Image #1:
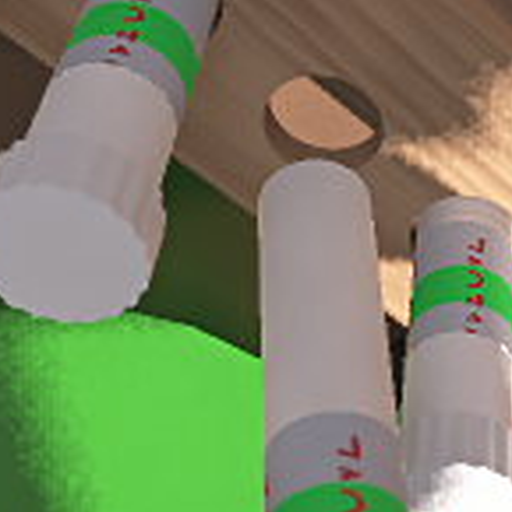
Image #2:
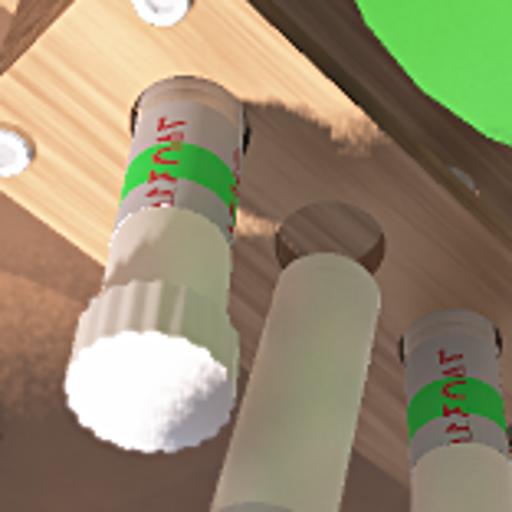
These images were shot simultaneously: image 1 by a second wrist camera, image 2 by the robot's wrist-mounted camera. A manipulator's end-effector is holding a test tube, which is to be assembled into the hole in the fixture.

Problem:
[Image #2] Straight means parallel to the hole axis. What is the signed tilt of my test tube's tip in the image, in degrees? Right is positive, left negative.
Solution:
9°
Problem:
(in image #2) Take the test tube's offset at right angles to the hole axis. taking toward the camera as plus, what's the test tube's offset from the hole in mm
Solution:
+2 mm
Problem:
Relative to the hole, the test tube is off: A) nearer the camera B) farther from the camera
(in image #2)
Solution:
A
